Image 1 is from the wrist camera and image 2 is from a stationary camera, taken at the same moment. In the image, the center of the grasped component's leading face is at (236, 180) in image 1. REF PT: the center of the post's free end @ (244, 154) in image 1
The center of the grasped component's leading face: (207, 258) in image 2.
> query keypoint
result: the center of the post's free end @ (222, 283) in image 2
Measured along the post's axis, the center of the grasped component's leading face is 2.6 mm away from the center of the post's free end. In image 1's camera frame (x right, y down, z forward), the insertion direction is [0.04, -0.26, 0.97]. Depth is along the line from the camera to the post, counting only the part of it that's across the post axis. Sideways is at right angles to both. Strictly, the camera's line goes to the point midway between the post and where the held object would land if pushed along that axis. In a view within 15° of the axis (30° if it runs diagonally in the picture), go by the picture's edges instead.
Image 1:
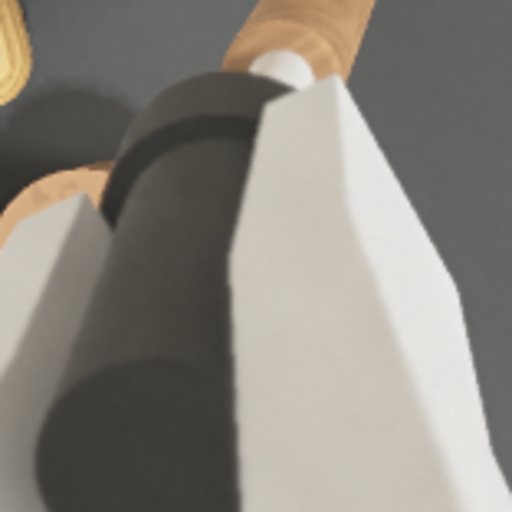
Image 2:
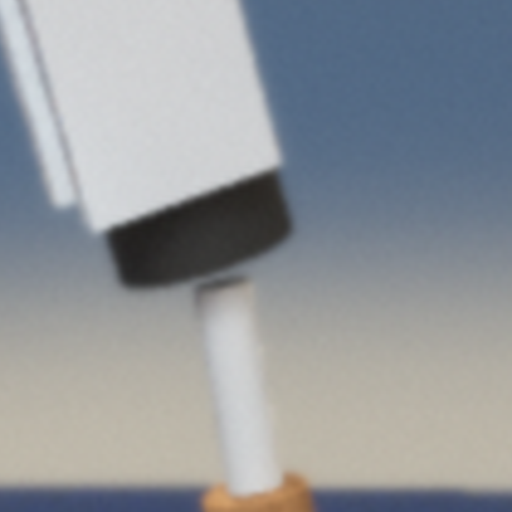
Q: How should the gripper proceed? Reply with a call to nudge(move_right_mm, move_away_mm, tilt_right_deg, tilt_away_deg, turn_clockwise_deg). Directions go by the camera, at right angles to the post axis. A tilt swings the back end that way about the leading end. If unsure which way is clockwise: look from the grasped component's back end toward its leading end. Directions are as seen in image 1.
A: nudge(-0.3, -1.1, -5, -4, 0)
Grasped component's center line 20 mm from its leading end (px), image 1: (203, 313)
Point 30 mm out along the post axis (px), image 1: (167, 311)
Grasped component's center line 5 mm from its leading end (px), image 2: (192, 210)
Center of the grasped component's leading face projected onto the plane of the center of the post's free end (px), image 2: (211, 284)
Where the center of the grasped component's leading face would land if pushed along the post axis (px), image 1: (241, 169)
